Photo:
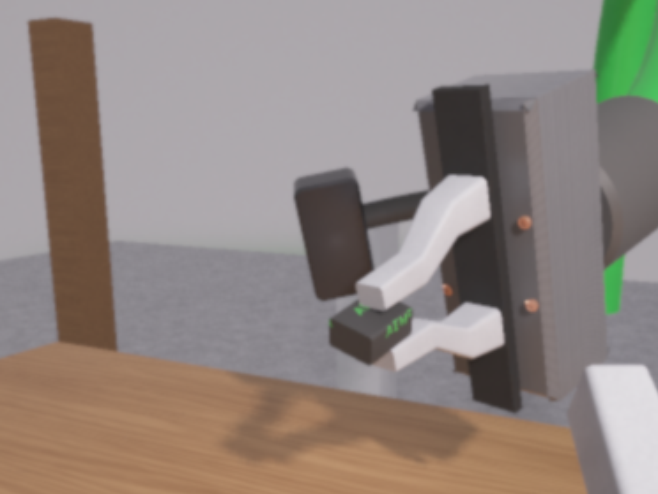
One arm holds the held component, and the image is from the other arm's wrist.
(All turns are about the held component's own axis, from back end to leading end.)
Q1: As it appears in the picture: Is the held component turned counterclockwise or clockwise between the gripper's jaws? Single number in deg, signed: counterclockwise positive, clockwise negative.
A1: -16
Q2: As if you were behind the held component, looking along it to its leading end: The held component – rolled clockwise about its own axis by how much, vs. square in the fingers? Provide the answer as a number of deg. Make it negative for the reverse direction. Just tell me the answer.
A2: -16
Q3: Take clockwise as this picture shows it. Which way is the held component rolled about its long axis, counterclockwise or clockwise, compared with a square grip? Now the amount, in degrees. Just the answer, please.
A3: clockwise, 16 degrees
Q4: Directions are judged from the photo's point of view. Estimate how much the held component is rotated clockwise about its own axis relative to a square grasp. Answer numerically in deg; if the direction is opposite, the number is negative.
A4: 16
